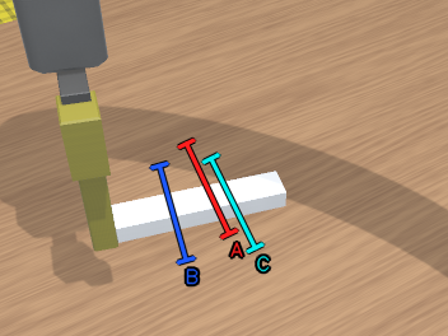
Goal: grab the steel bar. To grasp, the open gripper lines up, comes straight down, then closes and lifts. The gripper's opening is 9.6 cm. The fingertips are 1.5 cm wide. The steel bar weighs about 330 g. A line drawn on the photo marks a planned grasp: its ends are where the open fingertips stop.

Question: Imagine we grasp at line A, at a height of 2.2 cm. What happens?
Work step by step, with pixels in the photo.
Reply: Open fingertips: [186, 143] and [229, 233]
Way in: clear.
Between the pads: nothing. They close 0.7 cm short of it.
Answer: The fingers miss it, and close on air.
